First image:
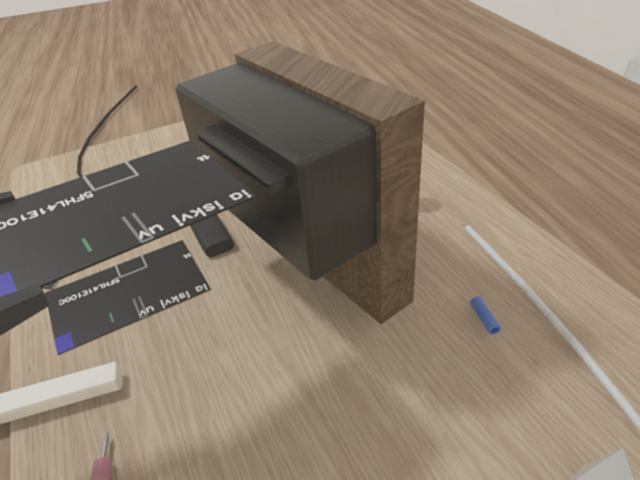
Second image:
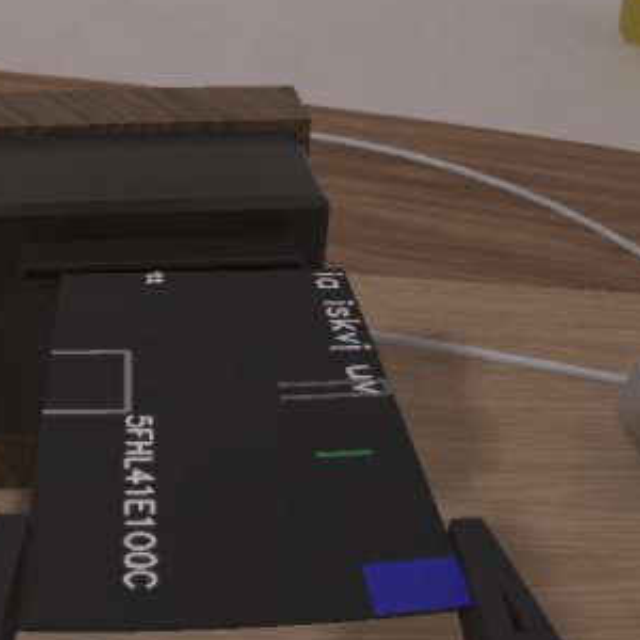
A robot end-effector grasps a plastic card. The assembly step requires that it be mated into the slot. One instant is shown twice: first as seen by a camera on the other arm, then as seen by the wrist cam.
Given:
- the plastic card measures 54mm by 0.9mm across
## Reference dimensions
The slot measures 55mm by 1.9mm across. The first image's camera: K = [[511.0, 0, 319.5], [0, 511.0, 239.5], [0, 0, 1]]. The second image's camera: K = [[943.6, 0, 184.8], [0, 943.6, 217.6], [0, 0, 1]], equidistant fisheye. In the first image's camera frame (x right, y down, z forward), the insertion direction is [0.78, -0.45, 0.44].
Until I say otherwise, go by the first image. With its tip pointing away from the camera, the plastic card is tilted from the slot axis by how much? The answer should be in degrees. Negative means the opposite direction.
0
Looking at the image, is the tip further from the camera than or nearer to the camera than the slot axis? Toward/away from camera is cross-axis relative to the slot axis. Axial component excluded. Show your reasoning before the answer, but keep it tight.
The first image: tip at (220, 166), slot at (230, 160)
The second image: tip at (204, 273), slot at (162, 271)
Let g be the gap along the axis, d the offset away from the first image's camera, and s the offset downward in the first image
s ≈ 0.5 mm
In the first image it looks 4.2 mm out along the axis: 0.93 g + 0.36 d = 4.2
In the second image it looks 7.9 mm across the axis (right is positive): -0.89 d + 0.45 s = 7.9
Solving: g = 7.9 mm, d = -8.6 mm
Answer: Nearer
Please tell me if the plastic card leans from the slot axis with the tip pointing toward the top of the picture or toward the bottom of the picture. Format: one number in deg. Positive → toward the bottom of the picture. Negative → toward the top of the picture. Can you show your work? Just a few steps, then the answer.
Tip at (220, 166)
50 mm back along its center line: (88, 215)
If it were straight, that would be at (92, 222)
The difference has a component of 8.3 px toward the top of the picture
At about 3.04 px/mm, that's 8.3 / 3.04 = 2.7 mm
Its back end leans asin(2.7 / 50) = 3° that way, so its tip points toward the bottom of the picture
Answer: 3
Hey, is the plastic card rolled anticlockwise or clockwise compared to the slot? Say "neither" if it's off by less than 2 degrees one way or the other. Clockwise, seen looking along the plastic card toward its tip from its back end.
neither
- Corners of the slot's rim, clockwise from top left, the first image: (198, 135), (267, 185), (268, 189), (199, 139)
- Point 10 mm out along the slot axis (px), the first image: (208, 170)
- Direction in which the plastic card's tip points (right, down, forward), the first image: [0.80, -0.40, 0.44]
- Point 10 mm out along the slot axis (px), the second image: (165, 298)
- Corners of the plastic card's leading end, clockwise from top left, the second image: (69, 273), (336, 268), (336, 272), (69, 277)
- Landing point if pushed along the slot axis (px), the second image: (200, 252)
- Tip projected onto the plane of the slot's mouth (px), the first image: (238, 158)
